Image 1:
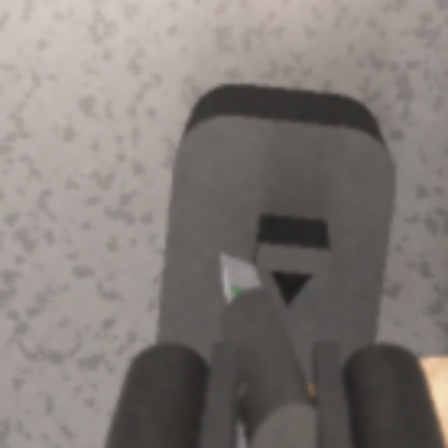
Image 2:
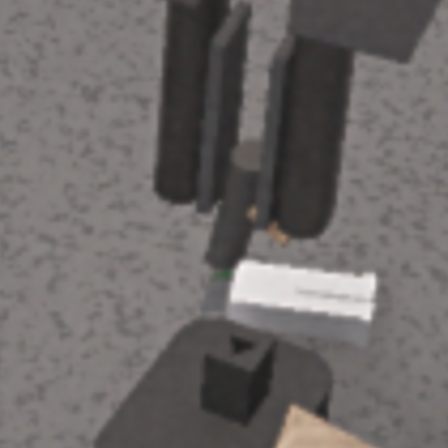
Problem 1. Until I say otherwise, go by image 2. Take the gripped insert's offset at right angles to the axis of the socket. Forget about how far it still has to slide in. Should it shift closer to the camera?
Yes

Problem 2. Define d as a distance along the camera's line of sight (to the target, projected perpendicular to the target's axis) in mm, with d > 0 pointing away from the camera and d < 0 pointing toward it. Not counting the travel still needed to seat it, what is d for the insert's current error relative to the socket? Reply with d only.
5.0

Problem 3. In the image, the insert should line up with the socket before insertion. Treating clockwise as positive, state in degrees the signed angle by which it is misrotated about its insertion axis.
+19°

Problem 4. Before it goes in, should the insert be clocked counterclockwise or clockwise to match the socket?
counterclockwise

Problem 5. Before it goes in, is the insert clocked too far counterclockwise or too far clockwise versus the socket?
clockwise

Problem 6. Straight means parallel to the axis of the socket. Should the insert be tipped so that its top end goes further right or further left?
left

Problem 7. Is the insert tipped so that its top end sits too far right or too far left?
right

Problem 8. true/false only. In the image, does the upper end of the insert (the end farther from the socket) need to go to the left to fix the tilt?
true

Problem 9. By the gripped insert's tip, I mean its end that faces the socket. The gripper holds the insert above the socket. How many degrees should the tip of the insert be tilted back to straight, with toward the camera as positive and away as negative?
+8°

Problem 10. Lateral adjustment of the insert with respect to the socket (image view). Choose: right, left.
Right

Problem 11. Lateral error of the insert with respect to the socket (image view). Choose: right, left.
Left
